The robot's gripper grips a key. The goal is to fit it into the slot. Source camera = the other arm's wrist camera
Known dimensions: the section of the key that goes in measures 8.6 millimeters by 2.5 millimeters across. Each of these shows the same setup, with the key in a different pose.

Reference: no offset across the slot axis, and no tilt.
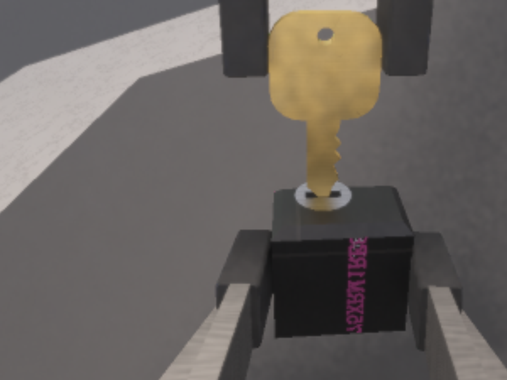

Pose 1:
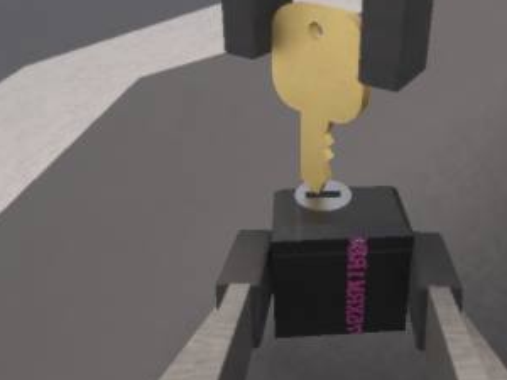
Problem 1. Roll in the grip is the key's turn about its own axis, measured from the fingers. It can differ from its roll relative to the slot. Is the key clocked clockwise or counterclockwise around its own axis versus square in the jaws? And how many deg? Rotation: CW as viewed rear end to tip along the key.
Clockwise, 6°
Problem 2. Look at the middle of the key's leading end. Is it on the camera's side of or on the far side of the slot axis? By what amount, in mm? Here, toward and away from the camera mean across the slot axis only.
0 mm
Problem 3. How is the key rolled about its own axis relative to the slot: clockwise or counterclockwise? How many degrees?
Clockwise, 40°
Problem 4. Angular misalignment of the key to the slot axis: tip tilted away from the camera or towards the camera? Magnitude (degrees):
Away, 2°
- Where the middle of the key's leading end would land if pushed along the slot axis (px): (316, 195)
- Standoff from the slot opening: 2 mm

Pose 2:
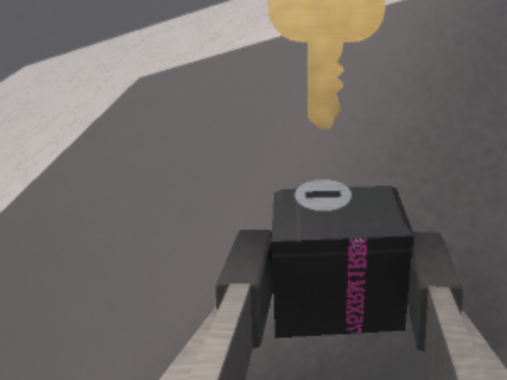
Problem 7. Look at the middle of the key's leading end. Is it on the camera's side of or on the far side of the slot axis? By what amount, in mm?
0 mm
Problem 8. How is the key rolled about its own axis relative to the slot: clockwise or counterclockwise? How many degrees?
Clockwise, 3°
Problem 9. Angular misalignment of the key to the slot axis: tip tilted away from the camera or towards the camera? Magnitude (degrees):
0°
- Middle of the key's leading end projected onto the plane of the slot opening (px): (324, 194)
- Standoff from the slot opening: 19 mm

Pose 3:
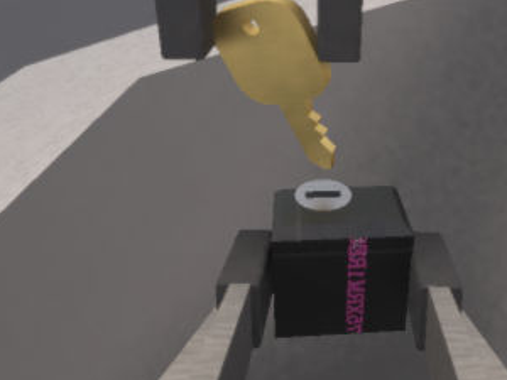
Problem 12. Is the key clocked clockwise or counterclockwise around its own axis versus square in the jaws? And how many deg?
Clockwise, 26°
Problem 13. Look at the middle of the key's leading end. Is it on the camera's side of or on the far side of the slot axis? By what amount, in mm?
Far side, 4 mm
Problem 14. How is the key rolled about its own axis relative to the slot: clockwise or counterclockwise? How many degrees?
Clockwise, 31°
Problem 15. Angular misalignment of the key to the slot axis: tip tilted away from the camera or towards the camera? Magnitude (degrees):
Away, 6°
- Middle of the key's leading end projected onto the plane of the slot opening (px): (328, 186)
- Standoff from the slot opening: 6 mm
